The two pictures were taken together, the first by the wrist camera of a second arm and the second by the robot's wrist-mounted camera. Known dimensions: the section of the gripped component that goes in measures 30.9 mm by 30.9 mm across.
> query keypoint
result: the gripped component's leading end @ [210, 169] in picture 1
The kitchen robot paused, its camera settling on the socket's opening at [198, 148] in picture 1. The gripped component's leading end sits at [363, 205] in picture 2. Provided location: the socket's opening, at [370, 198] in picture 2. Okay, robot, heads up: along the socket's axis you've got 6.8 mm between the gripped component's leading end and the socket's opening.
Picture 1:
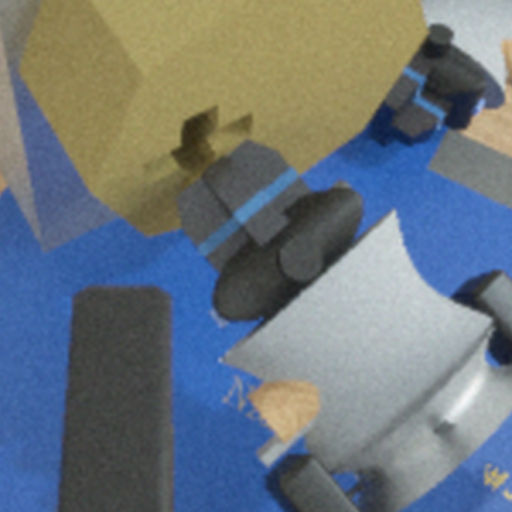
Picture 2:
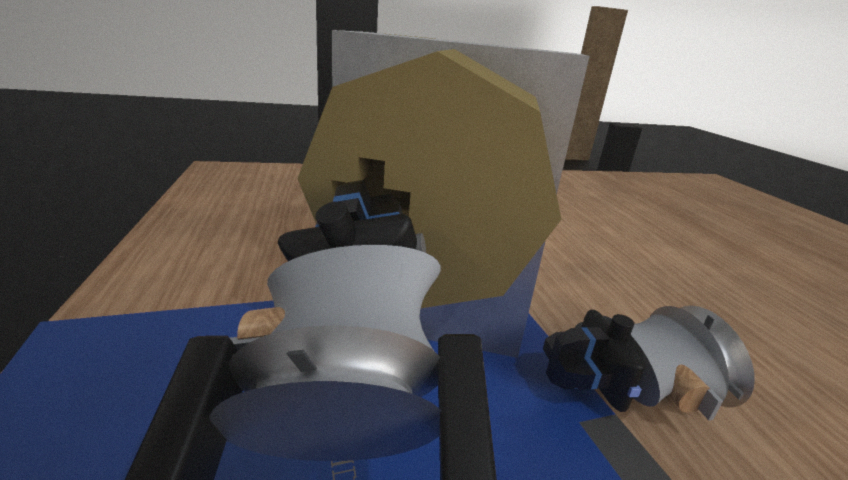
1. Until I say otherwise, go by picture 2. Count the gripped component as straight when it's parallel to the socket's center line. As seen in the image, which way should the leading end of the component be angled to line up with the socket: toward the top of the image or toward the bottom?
bottom
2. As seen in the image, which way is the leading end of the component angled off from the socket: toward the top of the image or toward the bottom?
top
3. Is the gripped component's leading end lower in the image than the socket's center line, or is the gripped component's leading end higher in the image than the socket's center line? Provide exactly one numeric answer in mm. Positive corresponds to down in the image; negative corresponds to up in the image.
0
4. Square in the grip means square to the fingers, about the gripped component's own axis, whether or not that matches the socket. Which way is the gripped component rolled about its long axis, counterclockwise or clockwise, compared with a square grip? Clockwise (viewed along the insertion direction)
Counterclockwise
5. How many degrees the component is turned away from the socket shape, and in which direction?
14.8° counterclockwise
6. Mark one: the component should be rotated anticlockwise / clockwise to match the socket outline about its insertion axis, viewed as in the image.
clockwise
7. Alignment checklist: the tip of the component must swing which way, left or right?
right
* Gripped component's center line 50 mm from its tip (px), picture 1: [343, 325]
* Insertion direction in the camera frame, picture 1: [-0.49, -0.69, 0.54]
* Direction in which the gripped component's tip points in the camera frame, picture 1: [-0.64, -0.74, 0.19]
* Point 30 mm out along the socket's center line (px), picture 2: [342, 227]
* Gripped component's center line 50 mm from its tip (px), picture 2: [347, 310]
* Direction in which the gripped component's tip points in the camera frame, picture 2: [0.00, -0.69, 0.72]
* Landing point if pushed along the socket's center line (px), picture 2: [369, 199]
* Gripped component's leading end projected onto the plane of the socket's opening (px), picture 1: [197, 150]
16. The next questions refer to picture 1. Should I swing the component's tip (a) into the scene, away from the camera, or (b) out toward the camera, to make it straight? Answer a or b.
a
